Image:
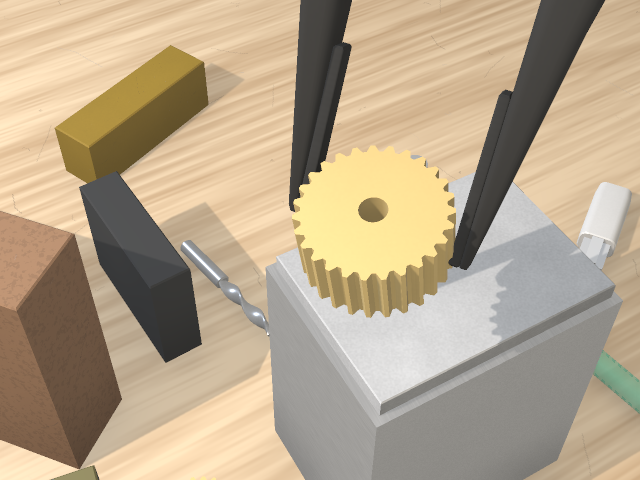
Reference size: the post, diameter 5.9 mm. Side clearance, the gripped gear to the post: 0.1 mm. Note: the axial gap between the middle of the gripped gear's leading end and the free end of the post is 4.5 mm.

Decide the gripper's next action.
Swing the gripped gear's rear end 5.3° right and 9.0° farther from the camera, pivoting on its leading end. Shift the gripped gear 6.7 mm right and 32.9 mm farther from the camera. Then slide it straight on.
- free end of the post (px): (415,163)
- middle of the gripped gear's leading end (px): (377,249)
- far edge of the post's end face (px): (416,154)
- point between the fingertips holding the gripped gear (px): (378,236)
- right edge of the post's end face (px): (427,164)
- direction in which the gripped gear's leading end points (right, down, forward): [0.11, 0.54, 0.83]
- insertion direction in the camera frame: [-0.01, 0.66, 0.75]
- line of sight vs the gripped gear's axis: 32.4°
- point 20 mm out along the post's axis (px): (423,99)
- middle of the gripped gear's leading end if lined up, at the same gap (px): (417,149)
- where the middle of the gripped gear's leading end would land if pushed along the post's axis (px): (376,263)
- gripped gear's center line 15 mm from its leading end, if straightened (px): (381,202)
